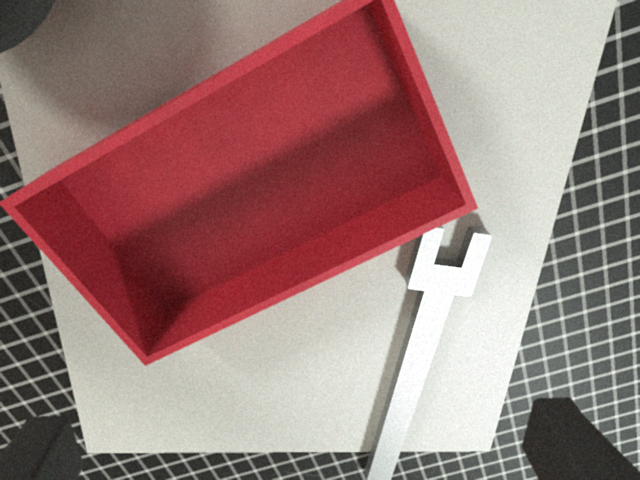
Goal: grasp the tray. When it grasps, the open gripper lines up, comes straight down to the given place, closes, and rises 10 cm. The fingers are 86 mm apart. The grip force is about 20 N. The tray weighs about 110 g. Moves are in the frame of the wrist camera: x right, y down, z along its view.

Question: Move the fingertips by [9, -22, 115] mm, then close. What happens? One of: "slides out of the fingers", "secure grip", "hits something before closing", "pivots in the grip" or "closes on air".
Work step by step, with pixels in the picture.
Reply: Open fingertips: [235, 277] and [433, 272]
Their height above the table: 43 mm
Way in: clear.
Between the pads: nothing. They close 2 mm short of it.
Answer: closes on air

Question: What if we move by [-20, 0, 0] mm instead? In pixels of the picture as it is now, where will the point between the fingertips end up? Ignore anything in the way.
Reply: [199, 431]

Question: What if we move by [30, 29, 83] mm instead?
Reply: [393, 419]

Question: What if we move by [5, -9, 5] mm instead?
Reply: [333, 377]

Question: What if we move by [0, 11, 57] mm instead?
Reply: [311, 392]

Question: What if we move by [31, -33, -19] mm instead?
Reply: [504, 265]

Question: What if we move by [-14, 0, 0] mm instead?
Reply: [233, 431]

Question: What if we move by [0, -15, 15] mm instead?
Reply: [307, 337]
